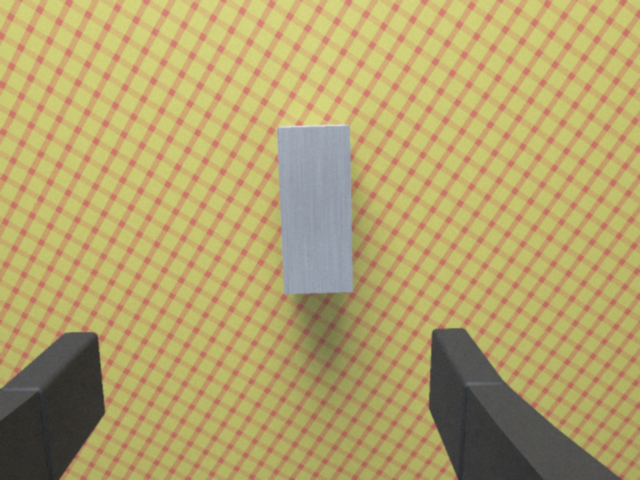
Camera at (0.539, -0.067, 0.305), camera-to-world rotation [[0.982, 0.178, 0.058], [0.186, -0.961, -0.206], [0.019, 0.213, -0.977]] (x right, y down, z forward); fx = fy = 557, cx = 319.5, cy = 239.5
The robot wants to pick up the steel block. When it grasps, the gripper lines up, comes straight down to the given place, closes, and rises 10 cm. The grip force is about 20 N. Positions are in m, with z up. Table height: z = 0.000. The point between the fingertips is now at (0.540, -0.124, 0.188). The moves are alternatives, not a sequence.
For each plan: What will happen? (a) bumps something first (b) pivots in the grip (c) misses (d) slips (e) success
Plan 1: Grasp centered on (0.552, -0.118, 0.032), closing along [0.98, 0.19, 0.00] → e
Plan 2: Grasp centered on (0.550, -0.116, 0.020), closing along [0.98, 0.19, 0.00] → e
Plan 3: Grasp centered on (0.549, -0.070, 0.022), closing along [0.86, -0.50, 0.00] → d
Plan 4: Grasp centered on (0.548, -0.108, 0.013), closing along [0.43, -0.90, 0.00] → a
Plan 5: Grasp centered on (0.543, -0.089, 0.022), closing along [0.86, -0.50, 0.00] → b
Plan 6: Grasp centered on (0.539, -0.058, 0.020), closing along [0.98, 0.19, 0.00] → c
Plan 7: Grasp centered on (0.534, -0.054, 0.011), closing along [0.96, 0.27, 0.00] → c
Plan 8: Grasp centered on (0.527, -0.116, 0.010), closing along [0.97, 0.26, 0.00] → a
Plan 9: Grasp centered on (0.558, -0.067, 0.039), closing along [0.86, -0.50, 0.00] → d
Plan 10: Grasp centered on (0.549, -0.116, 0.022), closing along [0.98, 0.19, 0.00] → e
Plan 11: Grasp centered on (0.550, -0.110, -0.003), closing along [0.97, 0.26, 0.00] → a
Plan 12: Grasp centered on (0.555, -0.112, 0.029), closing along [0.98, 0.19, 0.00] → e
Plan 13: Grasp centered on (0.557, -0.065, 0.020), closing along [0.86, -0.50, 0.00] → d
